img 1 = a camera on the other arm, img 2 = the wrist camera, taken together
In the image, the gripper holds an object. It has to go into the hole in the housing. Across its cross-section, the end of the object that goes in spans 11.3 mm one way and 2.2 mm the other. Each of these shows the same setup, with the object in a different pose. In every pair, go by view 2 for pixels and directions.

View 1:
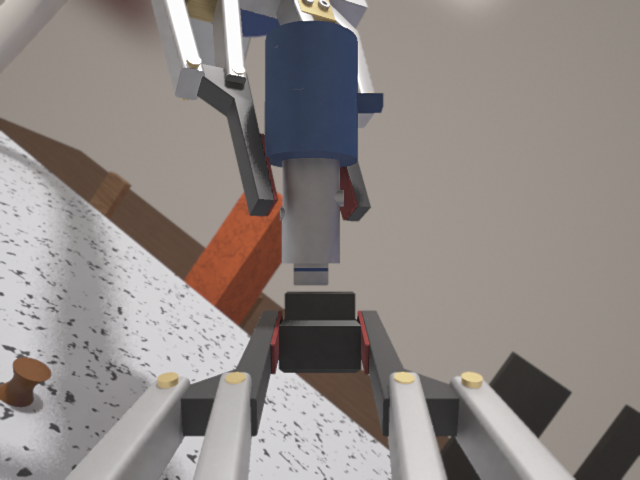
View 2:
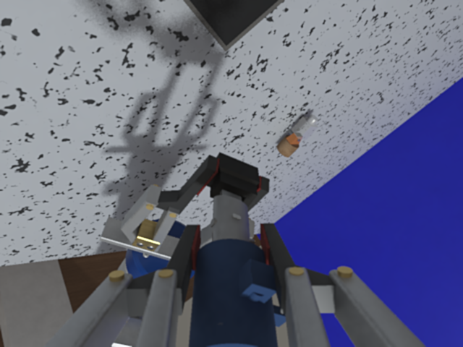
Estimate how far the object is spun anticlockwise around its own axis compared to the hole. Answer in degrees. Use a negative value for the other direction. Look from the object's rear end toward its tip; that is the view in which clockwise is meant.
-1
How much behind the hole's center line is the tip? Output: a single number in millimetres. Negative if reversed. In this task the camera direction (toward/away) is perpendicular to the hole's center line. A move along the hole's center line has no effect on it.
-3.4
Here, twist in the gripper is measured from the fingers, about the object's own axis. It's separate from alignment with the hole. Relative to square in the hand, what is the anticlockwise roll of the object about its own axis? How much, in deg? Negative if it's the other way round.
-30
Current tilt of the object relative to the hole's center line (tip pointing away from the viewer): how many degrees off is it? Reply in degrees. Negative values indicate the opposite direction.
0
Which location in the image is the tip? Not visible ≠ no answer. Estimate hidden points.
[230, 194]
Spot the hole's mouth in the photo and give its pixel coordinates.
[233, 196]
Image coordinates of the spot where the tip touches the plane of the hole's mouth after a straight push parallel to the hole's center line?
[230, 191]

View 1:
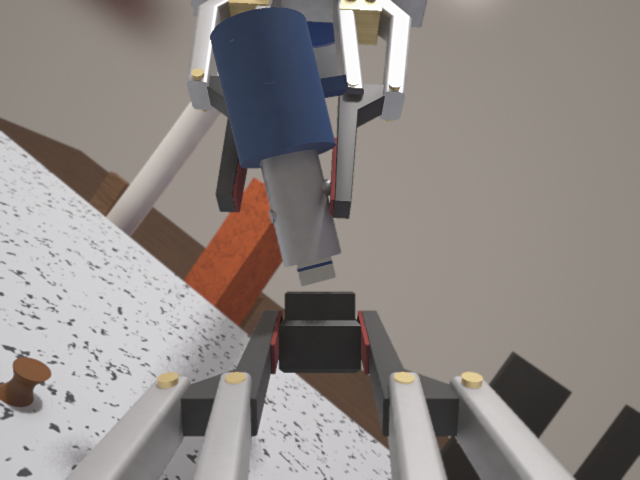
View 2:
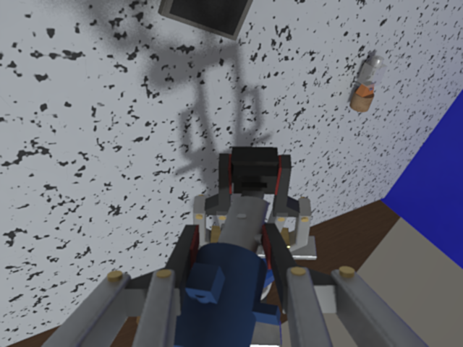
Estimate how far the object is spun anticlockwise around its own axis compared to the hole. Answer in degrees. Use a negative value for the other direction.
13
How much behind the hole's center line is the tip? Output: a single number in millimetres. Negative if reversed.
1.6
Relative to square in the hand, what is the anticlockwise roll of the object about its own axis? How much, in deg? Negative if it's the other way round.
14
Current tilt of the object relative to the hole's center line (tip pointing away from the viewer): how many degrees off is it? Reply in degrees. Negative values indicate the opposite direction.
-3
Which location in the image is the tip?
[253, 192]
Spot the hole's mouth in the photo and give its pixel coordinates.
[254, 185]
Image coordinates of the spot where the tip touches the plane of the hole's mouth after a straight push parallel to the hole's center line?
[253, 187]

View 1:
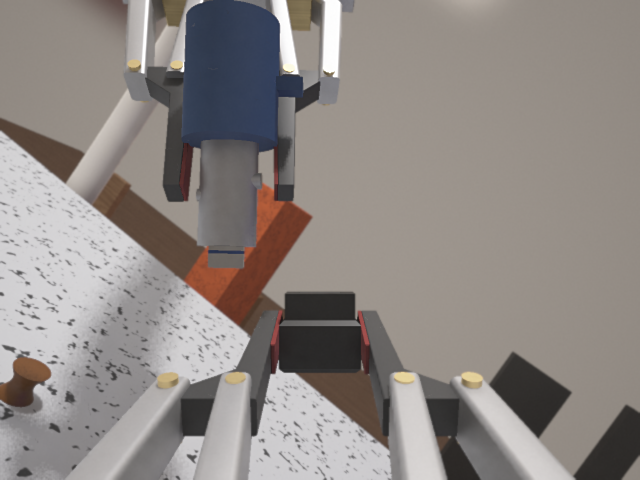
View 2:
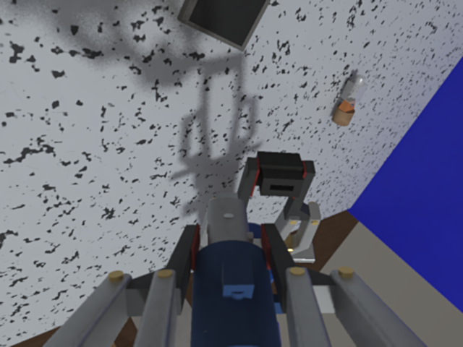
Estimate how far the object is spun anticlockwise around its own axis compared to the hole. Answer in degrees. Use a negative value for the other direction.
1
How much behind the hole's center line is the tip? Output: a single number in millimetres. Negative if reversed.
-8.0
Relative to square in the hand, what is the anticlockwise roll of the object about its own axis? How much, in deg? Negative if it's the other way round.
-5
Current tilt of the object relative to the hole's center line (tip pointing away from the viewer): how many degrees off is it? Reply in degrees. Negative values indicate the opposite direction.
-1
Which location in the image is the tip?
[226, 194]
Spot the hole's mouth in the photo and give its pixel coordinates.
[281, 188]
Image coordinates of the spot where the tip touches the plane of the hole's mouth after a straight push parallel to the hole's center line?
[225, 183]

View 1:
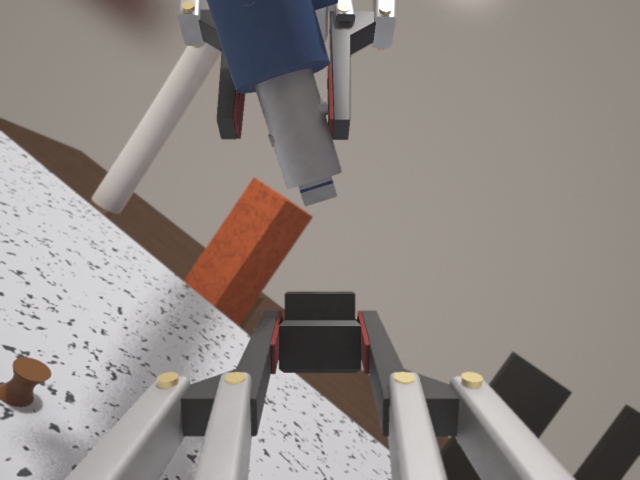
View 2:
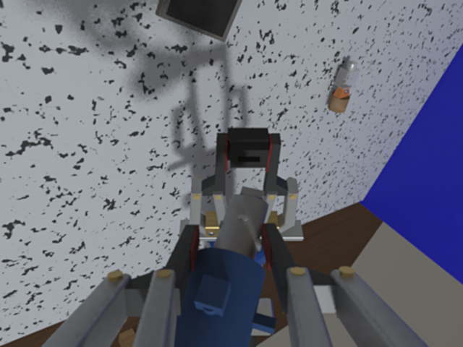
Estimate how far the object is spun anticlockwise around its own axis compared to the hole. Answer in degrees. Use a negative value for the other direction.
0
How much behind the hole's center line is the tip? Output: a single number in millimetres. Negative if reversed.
-3.2
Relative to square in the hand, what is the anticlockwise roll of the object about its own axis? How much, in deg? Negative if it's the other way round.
1
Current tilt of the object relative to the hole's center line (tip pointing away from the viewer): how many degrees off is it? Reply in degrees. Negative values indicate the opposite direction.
-11
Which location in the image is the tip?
[253, 189]
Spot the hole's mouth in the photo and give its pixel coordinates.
[249, 159]
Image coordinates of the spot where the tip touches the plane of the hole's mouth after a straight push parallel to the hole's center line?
[249, 154]
